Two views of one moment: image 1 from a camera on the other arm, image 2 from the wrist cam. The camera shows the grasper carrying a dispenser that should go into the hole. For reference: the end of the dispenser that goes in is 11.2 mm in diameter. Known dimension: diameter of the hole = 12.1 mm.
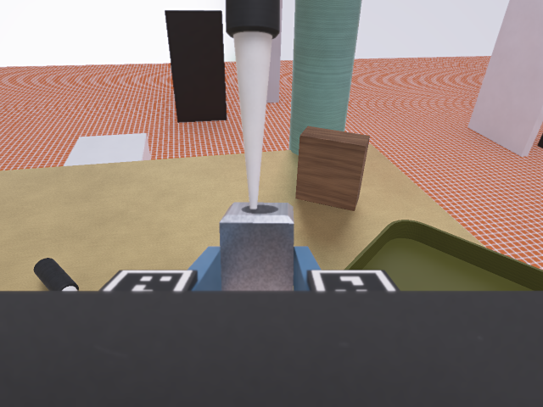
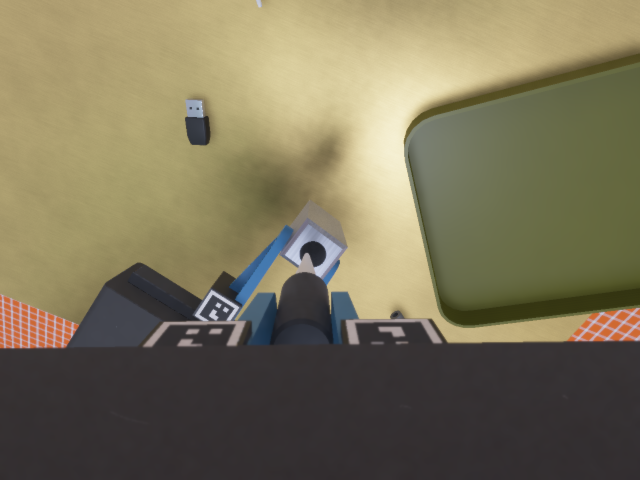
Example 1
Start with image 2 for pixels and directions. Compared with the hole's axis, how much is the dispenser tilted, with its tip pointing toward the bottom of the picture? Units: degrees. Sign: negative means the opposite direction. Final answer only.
0
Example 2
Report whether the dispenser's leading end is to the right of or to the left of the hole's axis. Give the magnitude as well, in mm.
2.7 mm left
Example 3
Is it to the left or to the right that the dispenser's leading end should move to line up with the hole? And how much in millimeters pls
2.7 mm right
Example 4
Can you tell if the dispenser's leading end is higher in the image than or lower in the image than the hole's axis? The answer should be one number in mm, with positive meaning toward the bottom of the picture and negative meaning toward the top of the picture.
+0.3
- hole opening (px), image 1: [259, 209]
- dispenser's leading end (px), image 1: [253, 208]
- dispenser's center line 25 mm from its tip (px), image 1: [253, 128]
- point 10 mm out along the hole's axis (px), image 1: [259, 178]
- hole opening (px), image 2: [312, 254]
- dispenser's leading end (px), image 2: [306, 255]
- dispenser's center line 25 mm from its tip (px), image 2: [305, 271]
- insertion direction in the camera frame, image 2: [-0.01, -0.21, 0.98]
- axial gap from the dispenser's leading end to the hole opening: 0.7 mm
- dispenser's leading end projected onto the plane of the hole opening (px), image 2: [306, 255]
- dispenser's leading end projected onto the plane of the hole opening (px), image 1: [253, 210]
